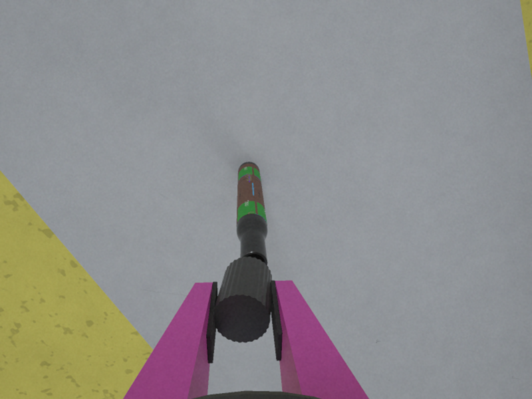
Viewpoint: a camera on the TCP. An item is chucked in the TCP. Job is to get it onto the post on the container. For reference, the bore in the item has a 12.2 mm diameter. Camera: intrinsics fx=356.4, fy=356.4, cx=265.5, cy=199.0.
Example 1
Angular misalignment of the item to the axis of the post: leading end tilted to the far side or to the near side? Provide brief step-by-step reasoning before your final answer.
If it were straight, the item would be seen about 36° from end-on
It's seen about 32° from end-on
Its back end leans 36 - 32 = 4° to the near side, so its leading end points to the far side
=> far side

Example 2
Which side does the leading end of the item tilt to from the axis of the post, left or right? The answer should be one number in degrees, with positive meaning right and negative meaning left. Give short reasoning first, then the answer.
Leading end at (248, 277)
20 mm back along its center line: (242, 311)
If it were straight, that would be at (249, 315)
The difference has a component of 6.4 px left
At about 3.12 px/mm, that's 6.4 / 3.12 = 2.1 mm
Its back end leans asin(2.1 / 20) = 6° that way, so its leading end points right
=> 6
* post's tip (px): (253, 263)
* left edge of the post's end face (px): (240, 264)
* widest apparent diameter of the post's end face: 27 px
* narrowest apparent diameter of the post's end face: 23 px
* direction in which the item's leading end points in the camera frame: [0.04, -0.32, 0.95]
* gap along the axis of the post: 9.2 mm
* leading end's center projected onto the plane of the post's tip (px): (247, 263)
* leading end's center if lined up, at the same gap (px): (254, 277)
